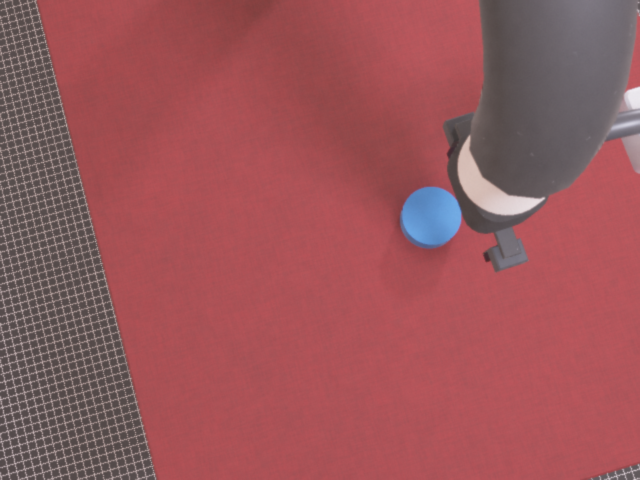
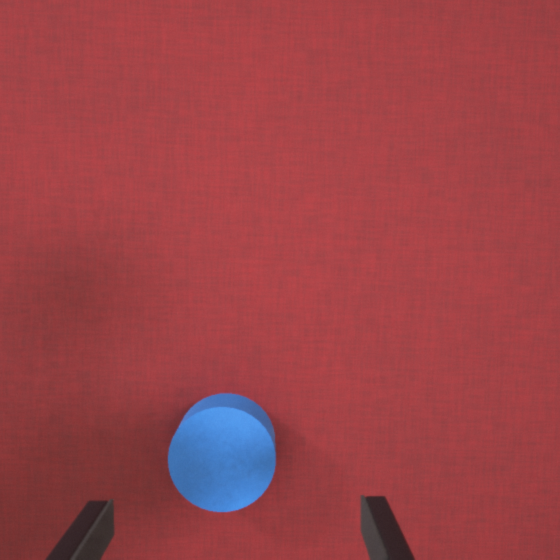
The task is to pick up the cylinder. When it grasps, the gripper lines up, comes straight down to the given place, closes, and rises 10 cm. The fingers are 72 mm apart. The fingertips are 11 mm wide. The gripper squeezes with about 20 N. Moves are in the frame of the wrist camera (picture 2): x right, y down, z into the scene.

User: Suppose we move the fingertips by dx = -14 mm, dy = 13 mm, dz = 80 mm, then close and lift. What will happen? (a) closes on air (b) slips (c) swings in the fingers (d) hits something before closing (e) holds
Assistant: e

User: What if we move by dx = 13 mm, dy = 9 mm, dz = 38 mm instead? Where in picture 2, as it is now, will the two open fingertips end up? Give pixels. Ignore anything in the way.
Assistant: (185, 489) and (377, 486)

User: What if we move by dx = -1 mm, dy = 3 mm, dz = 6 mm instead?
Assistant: (118, 518) and (354, 514)

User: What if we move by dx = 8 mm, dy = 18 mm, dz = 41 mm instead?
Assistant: (174, 508) and (363, 505)

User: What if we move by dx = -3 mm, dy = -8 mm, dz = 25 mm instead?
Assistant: (131, 455) and (339, 452)

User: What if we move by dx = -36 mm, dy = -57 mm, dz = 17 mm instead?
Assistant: (24, 317) and (244, 315)

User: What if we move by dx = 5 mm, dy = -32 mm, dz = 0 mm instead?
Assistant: (131, 405) and (377, 402)
